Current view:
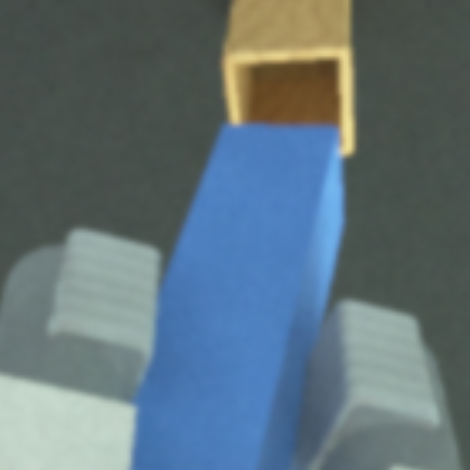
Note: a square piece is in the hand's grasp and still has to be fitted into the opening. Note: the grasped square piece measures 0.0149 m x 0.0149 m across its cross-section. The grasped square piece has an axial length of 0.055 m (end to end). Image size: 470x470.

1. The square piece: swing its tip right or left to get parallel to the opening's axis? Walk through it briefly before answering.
Tip at (285, 172)
30 mm back along its center line: (238, 333)
If it were straight, that would be at (275, 324)
The difference has a component of 36.3 px left
At about 9.01 px/mm, that's 36.3 / 9.01 = 4.0 mm
Its tail end leans asin(4.0 / 30) = 8° that way, so its tip points right
=> left
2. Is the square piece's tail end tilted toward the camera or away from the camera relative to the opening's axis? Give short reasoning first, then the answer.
Tip at (285, 172)
30 mm back along its center line: (238, 333)
If it were straight, that would be at (275, 324)
The difference has a component of 12.6 px away from the camera
At about 6.62 px/mm, that's 12.6 / 6.62 = 1.9 mm
Its tail end leans asin(1.9 / 30) = 4° that way, so its tip points toward the camera
=> away
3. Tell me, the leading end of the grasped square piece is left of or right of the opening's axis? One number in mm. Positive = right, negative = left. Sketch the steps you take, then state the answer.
Tip at (285, 172), opening at (289, 107)
Gap along the axis ≈ 17.2 mm
Pushed straight in, it lands at (289, 106)
Its miss has a component of 0.1 px left
Scale that way ≈ 6.87 px/mm
Offset = 0.1 / 6.87 = 0.0 mm
=> 0.0
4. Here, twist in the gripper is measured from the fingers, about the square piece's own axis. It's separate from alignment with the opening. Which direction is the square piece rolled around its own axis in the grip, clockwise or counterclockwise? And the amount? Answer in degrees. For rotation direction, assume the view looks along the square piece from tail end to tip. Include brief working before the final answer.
Across its tip, its midline runs from (230, 170) to (341, 174)
Square in the fingers, that would run from (233, 151) to (336, 194)
So it's rolled about 26° counterclockwise
=> counterclockwise, 26 degrees
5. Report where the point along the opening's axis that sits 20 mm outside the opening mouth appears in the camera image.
(284, 185)
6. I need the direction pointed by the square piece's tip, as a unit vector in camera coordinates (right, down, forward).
[0.21, -0.68, 0.70]
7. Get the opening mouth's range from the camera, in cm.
14.9 cm
